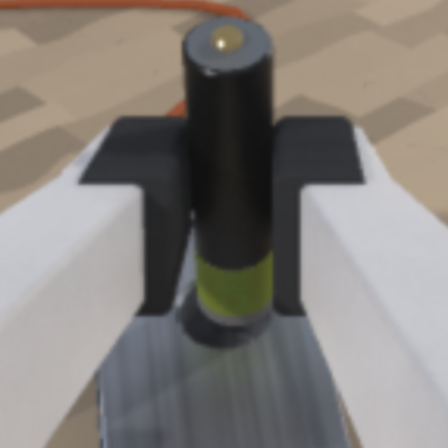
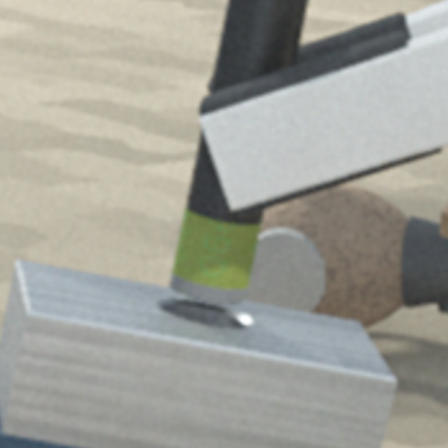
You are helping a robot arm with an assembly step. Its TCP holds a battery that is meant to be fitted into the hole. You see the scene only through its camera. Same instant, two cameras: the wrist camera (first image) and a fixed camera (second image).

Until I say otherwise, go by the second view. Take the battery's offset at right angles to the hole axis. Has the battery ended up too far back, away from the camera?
Yes
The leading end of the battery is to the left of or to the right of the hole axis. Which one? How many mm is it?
0.3 mm left
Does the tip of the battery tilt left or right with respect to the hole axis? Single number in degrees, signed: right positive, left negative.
1
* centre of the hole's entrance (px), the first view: (224, 308)
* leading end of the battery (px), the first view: (236, 296)
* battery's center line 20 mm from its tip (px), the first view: (232, 191)
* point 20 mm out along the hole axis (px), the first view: (219, 207)
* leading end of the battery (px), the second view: (206, 294)
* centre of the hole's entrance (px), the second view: (204, 313)
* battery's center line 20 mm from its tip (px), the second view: (236, 151)
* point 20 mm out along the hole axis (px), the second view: (236, 171)
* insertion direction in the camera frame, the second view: [-0.17, 0.95, 0.24]
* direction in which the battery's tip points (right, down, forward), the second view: [-0.16, 0.96, 0.24]
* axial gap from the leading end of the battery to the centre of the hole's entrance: 2.2 mm
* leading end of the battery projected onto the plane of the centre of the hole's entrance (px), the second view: (203, 310)
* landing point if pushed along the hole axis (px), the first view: (236, 307)
